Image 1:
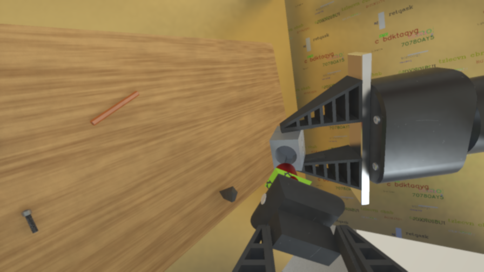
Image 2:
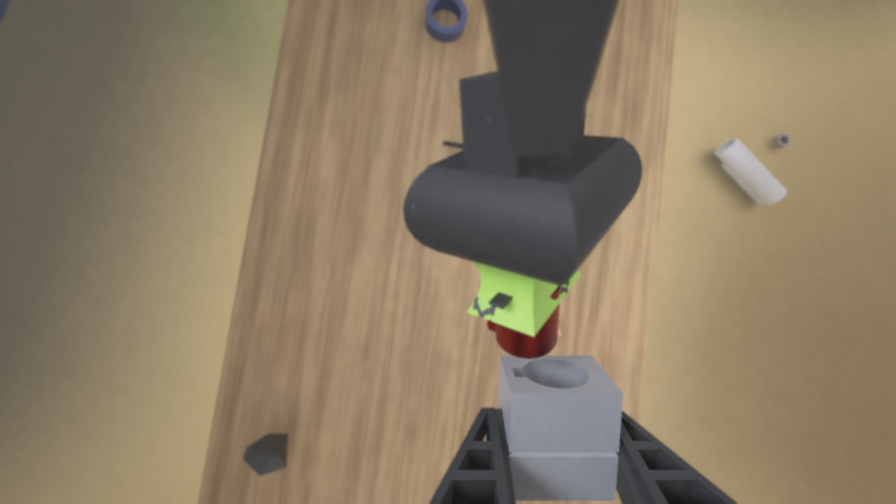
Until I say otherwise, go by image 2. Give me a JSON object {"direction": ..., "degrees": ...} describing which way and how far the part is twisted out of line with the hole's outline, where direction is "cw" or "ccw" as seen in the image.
{"direction": "cw", "degrees": 36.2}
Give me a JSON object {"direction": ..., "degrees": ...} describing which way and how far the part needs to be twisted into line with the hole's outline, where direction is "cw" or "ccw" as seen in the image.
{"direction": "ccw", "degrees": 36.2}
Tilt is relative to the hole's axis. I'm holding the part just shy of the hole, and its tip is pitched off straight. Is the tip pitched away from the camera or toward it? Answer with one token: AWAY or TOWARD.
AWAY
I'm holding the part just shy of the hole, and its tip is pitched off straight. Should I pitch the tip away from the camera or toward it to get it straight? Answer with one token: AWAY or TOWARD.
TOWARD
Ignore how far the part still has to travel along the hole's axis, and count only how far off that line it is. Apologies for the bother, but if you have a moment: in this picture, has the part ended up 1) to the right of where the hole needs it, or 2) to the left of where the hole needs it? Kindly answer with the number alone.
2
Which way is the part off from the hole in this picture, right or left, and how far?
Left, 7 mm
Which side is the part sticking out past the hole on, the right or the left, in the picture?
left
